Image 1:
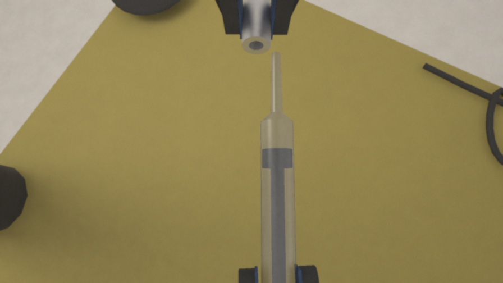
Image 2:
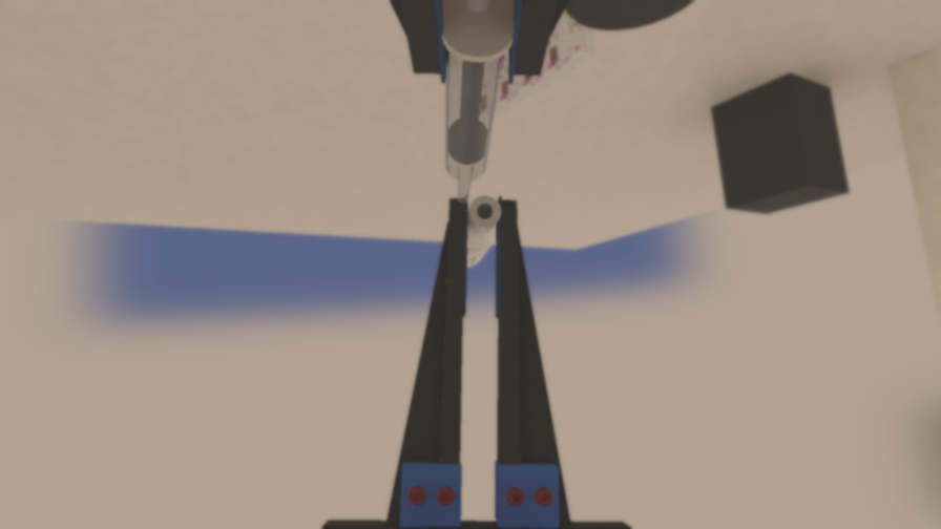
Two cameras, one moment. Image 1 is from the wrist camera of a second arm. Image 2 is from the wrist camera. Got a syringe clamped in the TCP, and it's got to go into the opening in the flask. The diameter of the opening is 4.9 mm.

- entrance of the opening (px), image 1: [256, 45]
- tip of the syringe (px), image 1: [275, 53]
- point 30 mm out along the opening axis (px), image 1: [254, 129]
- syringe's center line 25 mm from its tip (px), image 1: [276, 125]
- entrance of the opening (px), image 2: [485, 211]
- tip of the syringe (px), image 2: [463, 198]
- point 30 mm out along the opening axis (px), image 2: [494, 190]
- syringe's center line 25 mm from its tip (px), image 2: [466, 161]
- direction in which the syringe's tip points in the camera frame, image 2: [-0.04, 0.29, 0.96]
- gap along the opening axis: 0.5 mm
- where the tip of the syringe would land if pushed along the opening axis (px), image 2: [463, 198]
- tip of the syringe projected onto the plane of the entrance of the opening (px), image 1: [275, 52]
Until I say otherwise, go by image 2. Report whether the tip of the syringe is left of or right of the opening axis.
left
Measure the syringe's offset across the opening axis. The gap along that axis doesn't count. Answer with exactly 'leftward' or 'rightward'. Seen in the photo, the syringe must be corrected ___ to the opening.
rightward
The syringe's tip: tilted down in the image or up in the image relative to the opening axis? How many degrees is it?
12° down
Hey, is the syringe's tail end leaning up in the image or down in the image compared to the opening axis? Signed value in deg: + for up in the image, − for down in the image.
12
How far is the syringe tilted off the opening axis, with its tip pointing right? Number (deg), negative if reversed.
1
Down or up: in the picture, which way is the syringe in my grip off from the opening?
up
